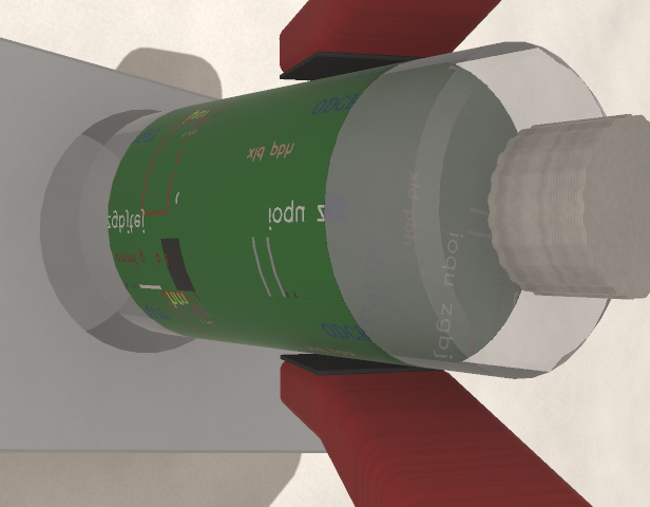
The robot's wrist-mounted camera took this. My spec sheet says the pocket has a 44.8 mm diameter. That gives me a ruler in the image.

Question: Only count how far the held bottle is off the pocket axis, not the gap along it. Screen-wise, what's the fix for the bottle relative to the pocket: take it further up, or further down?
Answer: Take it further down on the screen.
